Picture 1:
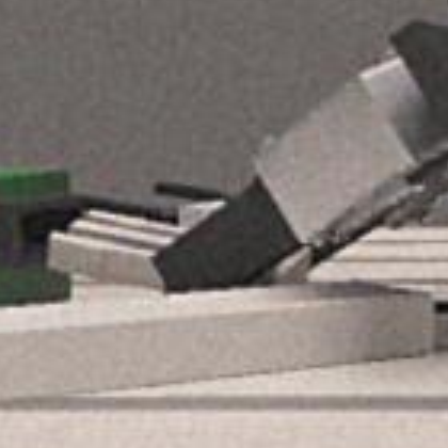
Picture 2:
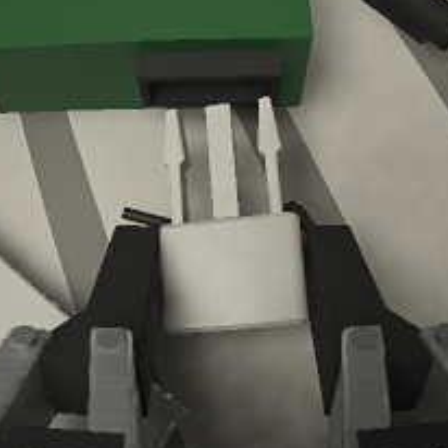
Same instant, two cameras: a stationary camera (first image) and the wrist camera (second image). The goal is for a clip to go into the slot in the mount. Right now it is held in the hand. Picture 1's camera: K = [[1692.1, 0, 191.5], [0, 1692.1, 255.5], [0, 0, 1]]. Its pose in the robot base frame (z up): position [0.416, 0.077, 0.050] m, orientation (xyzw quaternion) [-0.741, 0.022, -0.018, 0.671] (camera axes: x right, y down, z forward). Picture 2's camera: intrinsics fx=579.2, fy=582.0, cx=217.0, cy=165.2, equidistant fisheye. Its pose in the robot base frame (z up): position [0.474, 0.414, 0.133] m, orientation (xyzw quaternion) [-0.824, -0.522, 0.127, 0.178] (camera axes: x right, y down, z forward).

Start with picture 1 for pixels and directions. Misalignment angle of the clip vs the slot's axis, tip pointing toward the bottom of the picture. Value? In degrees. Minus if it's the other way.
-9

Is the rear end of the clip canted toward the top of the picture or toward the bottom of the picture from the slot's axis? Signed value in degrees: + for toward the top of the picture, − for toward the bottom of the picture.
-9

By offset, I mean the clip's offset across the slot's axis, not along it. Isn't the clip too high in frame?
No

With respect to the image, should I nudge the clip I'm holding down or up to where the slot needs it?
up

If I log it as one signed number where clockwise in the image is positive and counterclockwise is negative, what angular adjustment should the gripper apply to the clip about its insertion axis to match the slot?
8°

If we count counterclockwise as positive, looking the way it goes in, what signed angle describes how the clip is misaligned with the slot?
8°

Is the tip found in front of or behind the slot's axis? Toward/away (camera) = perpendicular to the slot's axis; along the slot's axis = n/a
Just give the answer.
Behind

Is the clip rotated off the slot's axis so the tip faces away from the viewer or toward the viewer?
Toward

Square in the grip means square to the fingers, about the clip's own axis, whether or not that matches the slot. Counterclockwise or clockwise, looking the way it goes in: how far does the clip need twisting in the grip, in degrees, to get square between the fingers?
clockwise, 9 degrees

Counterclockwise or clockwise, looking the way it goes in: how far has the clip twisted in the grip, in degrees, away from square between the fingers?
counterclockwise, 9 degrees

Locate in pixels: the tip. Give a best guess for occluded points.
(71, 239)

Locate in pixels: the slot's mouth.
(51, 229)

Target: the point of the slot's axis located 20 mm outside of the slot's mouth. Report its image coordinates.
(137, 231)

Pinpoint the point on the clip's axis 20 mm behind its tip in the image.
(158, 256)

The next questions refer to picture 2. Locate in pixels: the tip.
(219, 109)

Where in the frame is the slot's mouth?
(209, 91)

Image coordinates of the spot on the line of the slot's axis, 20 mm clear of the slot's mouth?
(209, 170)

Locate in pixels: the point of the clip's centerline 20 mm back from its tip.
(226, 193)

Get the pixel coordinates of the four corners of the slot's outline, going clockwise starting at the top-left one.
(146, 82), (271, 80), (269, 100), (151, 102)

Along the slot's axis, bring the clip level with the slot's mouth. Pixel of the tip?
(219, 96)

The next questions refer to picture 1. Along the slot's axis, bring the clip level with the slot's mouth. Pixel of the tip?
(56, 238)

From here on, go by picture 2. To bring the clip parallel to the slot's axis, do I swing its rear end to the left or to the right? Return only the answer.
Left

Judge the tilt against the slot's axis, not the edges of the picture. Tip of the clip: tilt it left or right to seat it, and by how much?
Right by 4°

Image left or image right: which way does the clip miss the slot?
Image right
